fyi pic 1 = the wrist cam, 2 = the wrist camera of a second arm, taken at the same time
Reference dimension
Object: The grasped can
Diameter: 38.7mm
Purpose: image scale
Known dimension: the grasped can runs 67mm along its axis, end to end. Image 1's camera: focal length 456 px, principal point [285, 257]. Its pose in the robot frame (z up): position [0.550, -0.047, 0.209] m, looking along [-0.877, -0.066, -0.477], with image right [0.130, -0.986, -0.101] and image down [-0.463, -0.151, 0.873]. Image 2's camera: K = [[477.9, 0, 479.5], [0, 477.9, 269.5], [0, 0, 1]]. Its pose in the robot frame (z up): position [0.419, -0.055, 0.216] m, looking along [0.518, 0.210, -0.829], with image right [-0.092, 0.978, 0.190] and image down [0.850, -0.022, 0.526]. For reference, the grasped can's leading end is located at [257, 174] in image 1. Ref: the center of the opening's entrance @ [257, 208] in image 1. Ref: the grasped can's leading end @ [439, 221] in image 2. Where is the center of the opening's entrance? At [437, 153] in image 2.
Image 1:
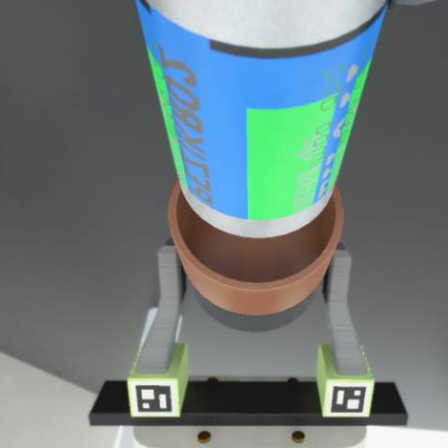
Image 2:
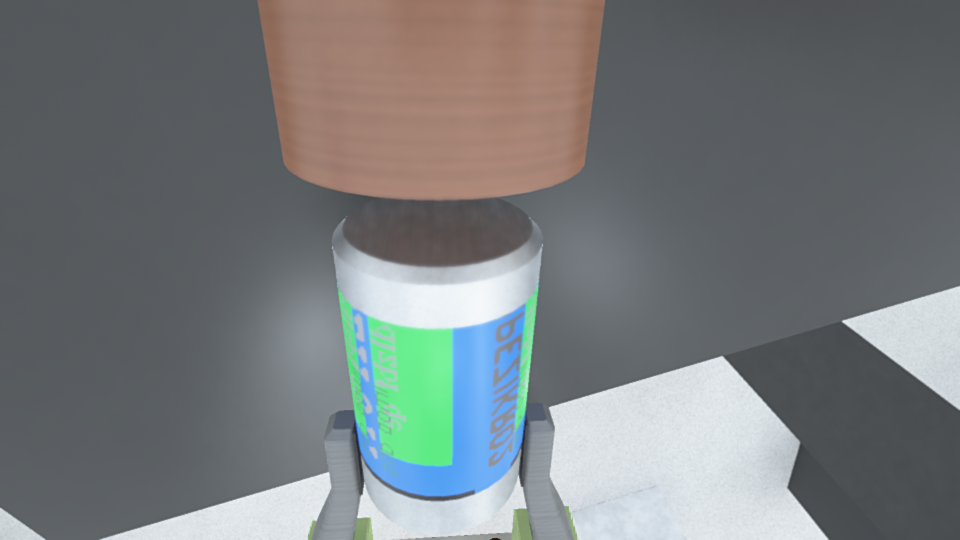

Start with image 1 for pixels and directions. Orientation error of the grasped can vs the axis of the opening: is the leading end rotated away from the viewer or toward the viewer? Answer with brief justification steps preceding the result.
If it were straight, the grasped can would be seen about 33° from end-on
It's seen about 36° from end-on
Its back end leans 36 - 33 = 3° away from the viewer, so its leading end points toward the viewer
Final answer: Toward

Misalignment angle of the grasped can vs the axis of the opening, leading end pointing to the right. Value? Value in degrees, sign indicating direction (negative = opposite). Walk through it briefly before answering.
Leading end at [257, 174]
30 mm back along its center line: [260, 81]
If it were straight, that would be at [259, 86]
The difference has a component of 0.1 px to the right
At about 5.21 px/mm, that's 0.1 / 5.21 = 0.0 mm
Its back end leans asin(0.0 / 30) = 0° that way
Final answer: 0

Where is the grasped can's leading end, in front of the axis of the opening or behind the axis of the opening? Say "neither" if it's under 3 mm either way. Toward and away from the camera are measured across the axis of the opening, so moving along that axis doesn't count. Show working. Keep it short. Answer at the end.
Image 1: leading end at [257, 174], opening at [257, 208]
Image 2: leading end at [439, 221], opening at [437, 153]
Let g be the gap along the axis, d the offset away from image 1's camera, and s the offset to the right in image 1
s ≈ 0.0 mm
In image 1 it looks 8.5 mm out along the axis: 0.49 g + 0.87 d = 8.5
In image 2 it looks 12.2 mm out along the axis: 0.97 g - 0.23 d = 12.2
Solving: g = 13.1 mm, d = 2.4 mm
Final answer: neither
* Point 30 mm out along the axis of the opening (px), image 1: [258, 139]
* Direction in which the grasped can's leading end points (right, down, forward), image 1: [-0.07, 0.43, 0.90]
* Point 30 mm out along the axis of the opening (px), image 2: [440, 306]
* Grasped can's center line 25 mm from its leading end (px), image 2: [440, 331]
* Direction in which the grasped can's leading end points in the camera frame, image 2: [0.03, -0.87, -0.49]
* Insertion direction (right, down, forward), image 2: [0.03, -0.89, -0.45]
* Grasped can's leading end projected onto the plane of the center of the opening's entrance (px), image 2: [438, 150]
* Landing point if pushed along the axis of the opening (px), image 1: [257, 200]

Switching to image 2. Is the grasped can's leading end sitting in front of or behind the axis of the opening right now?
Behind

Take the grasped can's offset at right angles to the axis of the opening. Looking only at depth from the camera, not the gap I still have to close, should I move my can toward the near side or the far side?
Toward the near side.
